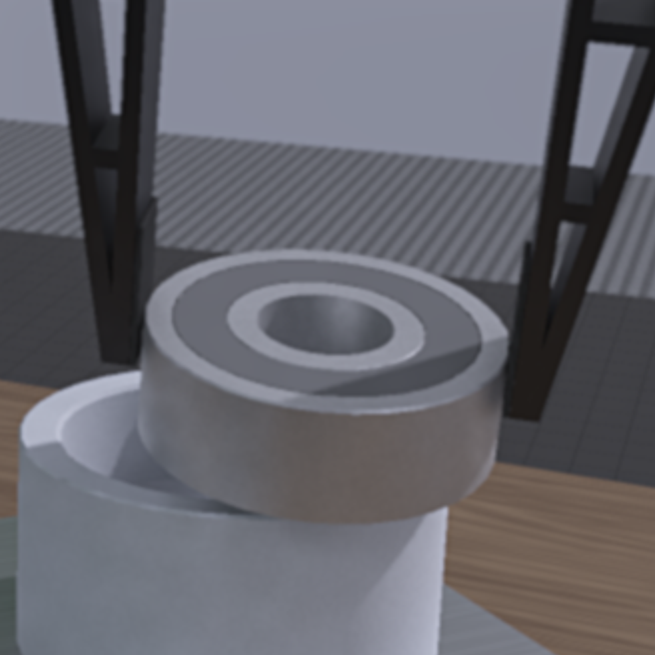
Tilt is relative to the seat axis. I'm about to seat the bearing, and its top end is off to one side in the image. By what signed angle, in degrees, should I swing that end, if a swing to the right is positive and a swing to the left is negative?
-2°
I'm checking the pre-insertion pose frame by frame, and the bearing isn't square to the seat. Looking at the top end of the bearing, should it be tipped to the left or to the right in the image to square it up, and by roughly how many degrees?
To the left, about 2°
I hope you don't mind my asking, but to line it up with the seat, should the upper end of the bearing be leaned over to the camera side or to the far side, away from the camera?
Far side
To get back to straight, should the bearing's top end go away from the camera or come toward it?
Away
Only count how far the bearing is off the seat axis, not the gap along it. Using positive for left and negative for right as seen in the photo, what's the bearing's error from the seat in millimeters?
-10.9 mm
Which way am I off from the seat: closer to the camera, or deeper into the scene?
Closer to the camera.
